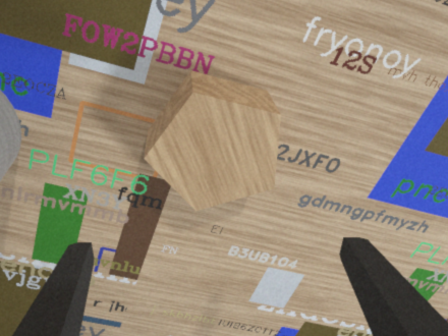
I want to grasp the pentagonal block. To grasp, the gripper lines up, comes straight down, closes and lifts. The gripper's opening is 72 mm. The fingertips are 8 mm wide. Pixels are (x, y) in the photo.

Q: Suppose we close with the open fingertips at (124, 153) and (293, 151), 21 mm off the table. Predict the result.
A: It's held firmly, and lifts cleanly.
